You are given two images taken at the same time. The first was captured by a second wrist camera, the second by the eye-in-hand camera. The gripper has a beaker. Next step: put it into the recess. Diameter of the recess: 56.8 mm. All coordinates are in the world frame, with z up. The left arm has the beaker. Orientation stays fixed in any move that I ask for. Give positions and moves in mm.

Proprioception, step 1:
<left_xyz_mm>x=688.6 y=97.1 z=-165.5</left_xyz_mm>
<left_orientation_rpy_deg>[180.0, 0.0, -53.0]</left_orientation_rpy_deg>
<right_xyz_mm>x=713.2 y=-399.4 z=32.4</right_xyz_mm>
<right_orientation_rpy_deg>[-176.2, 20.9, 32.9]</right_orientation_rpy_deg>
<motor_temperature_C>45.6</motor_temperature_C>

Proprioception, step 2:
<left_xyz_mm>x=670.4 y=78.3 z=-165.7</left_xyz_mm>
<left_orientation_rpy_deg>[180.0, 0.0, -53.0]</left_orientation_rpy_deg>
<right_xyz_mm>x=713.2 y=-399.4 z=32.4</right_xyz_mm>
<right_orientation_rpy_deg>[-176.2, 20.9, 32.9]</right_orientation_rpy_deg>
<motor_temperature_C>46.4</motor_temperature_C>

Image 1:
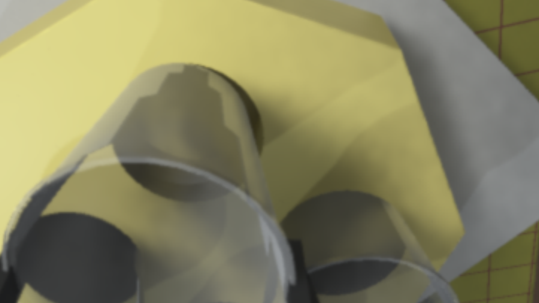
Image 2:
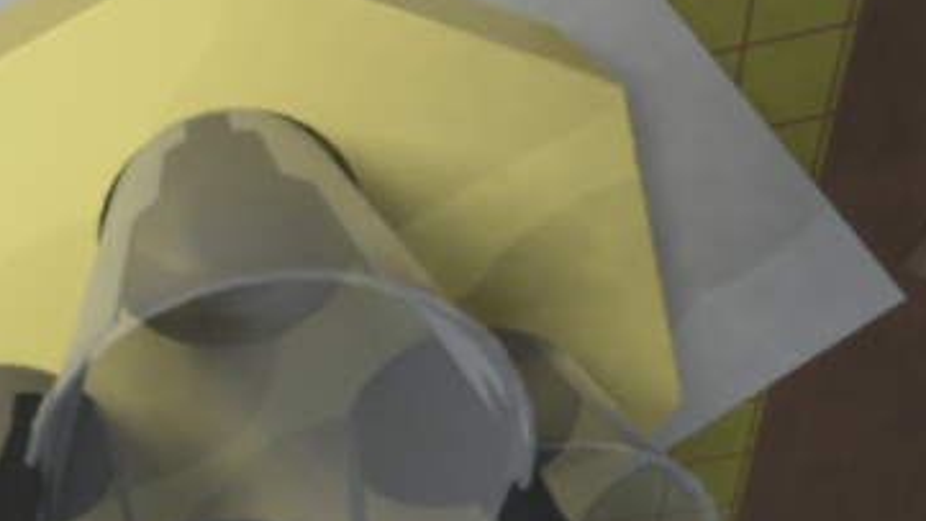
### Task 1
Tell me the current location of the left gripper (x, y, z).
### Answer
x=670.4 y=78.3 z=-165.7
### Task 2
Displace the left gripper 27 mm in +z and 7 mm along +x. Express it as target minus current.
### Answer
x=7.0 y=0.0 z=27.0
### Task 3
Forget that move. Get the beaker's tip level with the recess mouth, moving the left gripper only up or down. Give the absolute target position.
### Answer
x=670.4 y=78.3 z=-166.2
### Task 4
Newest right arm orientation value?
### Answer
[-176.2, 20.9, 32.9]
